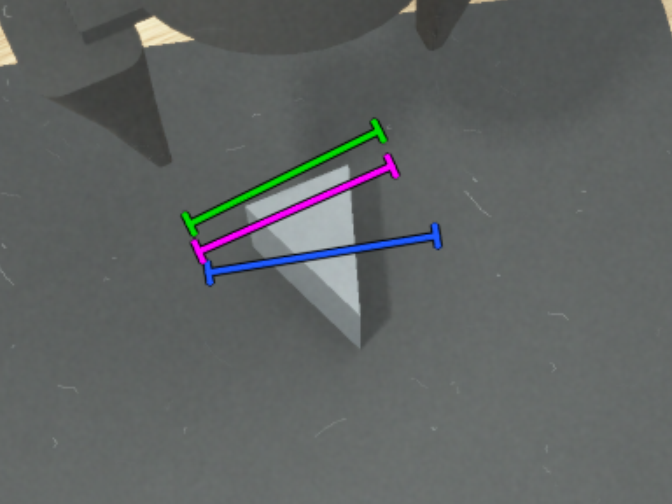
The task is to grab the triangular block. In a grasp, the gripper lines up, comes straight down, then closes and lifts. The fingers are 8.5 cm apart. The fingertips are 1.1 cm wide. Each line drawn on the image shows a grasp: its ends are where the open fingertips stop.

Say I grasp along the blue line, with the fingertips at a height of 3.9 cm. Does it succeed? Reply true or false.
false
